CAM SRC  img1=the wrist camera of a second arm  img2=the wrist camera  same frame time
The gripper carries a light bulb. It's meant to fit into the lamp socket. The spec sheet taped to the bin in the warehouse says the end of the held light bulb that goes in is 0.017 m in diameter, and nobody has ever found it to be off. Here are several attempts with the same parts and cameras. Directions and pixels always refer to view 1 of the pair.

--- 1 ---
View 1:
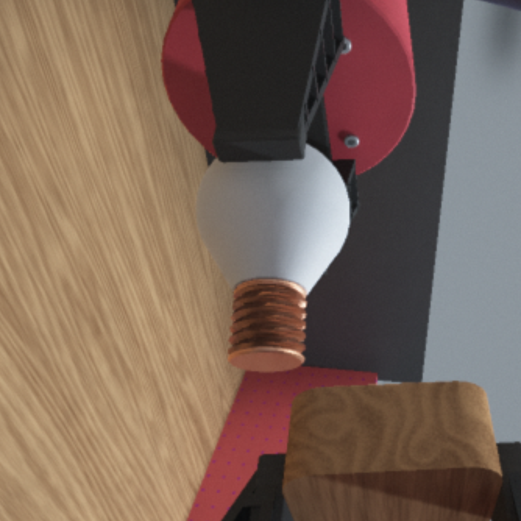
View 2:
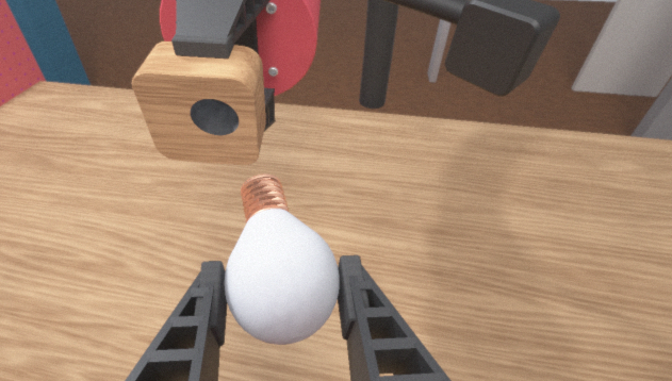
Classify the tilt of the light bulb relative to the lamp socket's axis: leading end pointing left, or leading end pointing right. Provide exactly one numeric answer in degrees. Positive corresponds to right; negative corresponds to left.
2
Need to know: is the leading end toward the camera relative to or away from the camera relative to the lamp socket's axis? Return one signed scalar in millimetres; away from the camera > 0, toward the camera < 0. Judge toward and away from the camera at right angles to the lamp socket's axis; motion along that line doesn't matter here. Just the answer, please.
-12.4
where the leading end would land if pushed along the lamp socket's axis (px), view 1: (262, 385)
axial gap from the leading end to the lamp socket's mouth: 5.9 mm

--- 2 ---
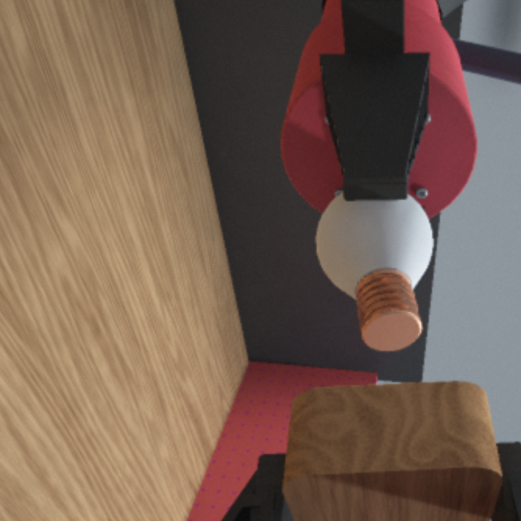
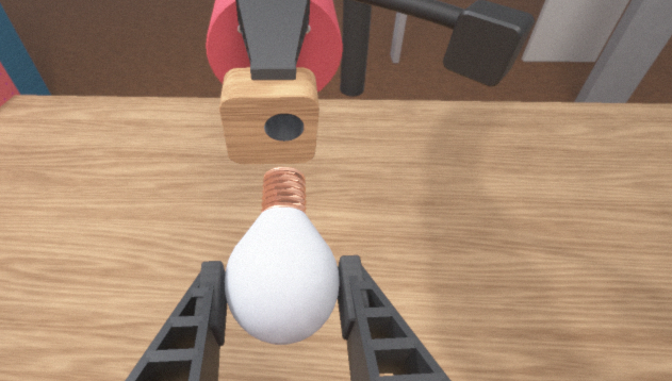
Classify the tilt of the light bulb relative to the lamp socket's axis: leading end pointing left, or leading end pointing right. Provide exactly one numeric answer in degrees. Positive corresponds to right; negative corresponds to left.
6
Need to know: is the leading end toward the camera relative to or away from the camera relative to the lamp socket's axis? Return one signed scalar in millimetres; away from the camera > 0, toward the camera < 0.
0.3
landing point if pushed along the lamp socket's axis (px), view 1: (396, 418)
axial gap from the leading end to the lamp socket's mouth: 25.2 mm

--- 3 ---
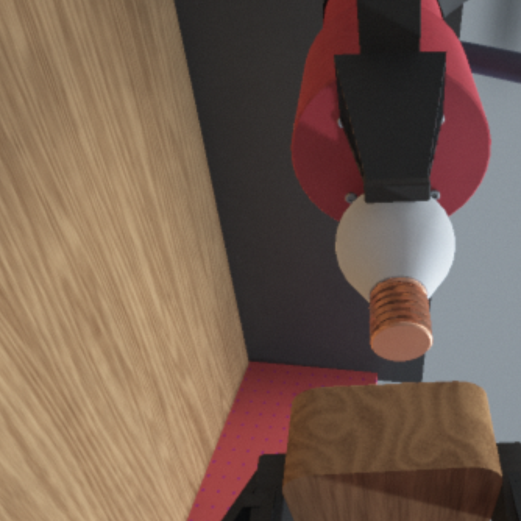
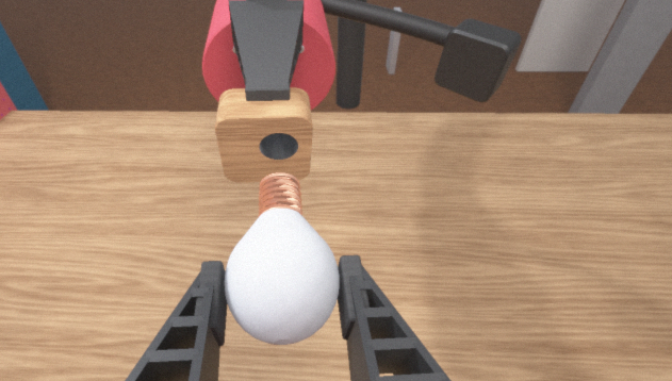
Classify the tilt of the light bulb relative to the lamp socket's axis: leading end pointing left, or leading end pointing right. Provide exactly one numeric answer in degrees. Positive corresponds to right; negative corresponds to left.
0
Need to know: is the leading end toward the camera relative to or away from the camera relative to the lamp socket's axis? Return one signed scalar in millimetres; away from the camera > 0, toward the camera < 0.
0.0
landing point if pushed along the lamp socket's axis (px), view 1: (406, 416)
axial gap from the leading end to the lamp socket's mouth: 21.2 mm
